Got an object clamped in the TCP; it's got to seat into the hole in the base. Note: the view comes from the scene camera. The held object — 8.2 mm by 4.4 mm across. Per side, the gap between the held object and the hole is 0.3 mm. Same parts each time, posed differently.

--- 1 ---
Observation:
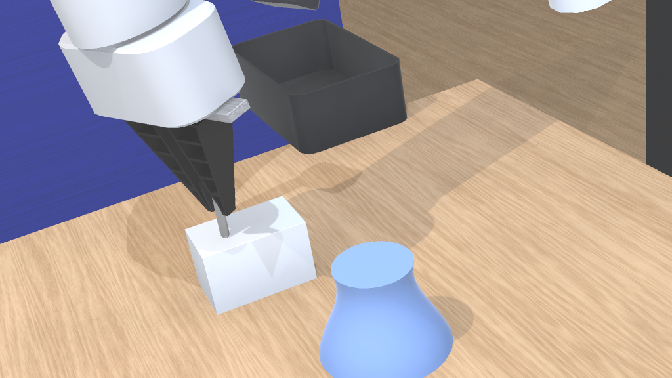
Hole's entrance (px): (224, 234)

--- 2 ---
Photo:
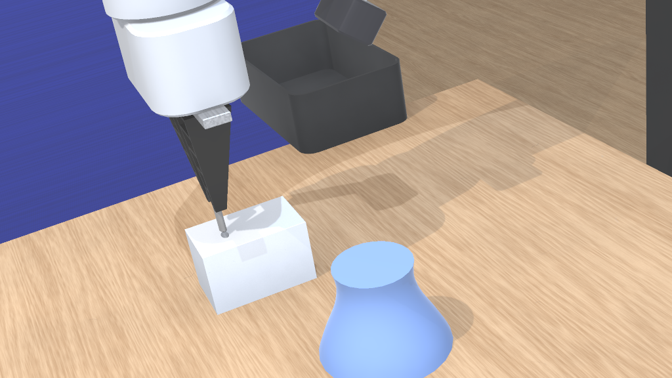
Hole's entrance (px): (224, 234)

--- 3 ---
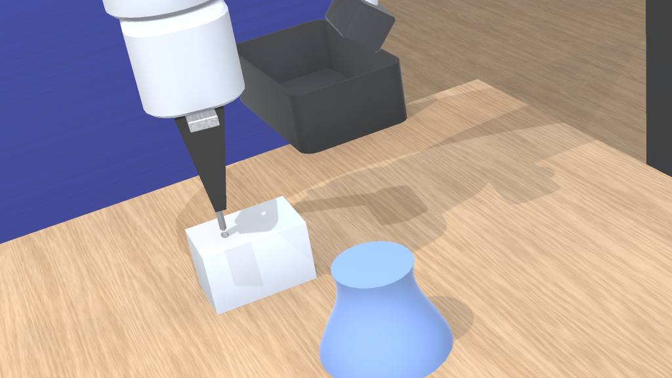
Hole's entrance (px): (224, 234)

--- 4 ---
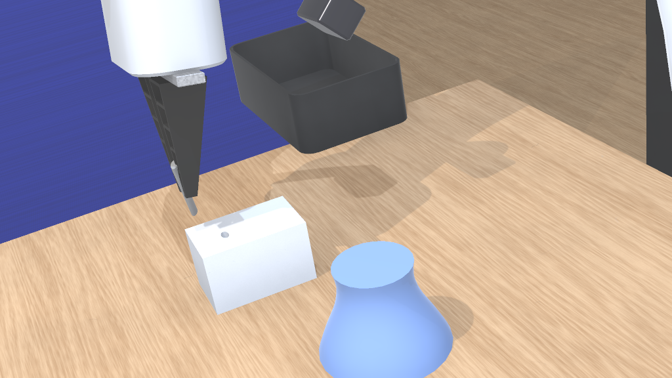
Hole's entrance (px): (224, 234)

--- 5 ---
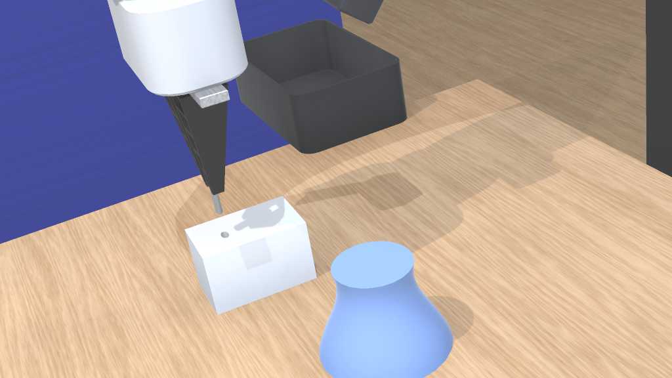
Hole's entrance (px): (224, 234)

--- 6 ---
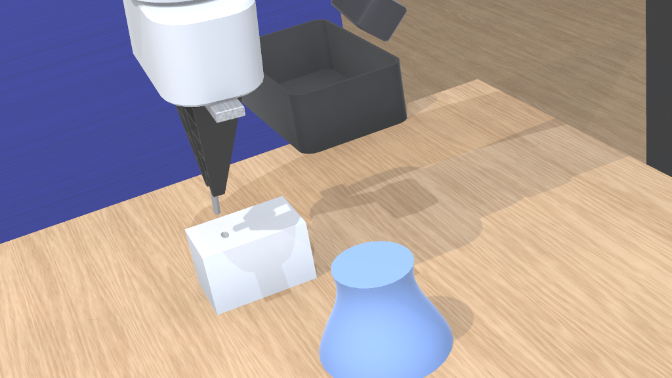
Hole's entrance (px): (224, 234)

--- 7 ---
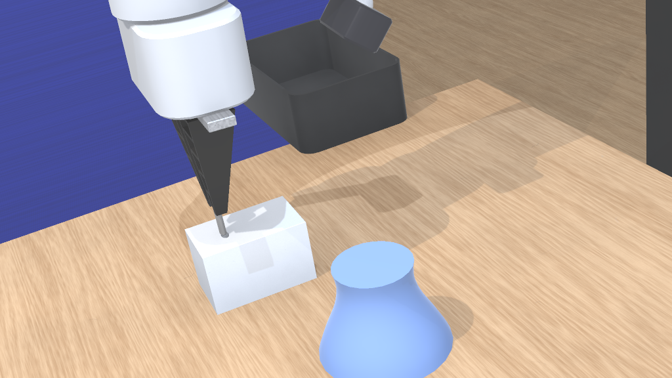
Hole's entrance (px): (224, 234)
